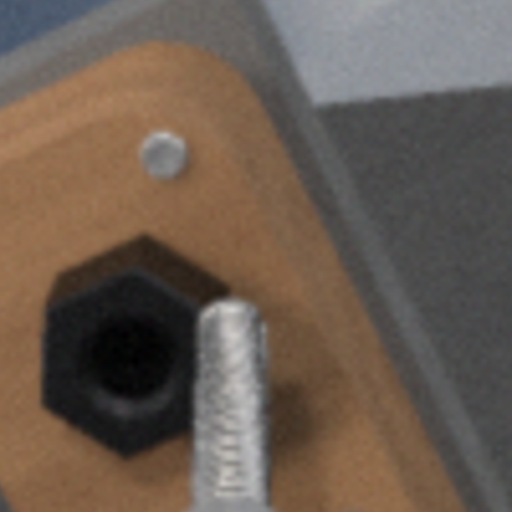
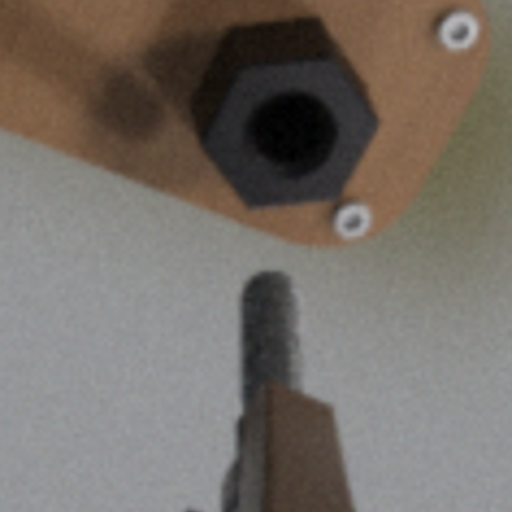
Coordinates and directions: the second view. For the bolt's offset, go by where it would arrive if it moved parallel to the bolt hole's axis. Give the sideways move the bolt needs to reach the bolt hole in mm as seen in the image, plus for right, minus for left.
+6.1 mm

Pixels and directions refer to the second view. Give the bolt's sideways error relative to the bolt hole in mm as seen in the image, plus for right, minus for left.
-6.1 mm

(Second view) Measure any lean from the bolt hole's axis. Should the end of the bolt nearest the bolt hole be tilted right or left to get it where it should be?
left

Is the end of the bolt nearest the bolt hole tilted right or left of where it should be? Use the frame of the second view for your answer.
right

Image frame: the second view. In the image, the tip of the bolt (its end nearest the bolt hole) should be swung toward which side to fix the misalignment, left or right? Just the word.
left

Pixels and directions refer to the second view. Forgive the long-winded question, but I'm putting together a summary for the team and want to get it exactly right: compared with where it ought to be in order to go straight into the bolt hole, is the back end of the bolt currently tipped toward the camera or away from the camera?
Toward

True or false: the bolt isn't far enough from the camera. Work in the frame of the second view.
False

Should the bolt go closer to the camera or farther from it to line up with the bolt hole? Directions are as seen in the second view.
Closer

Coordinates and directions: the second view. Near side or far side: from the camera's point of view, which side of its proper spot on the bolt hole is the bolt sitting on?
Far side
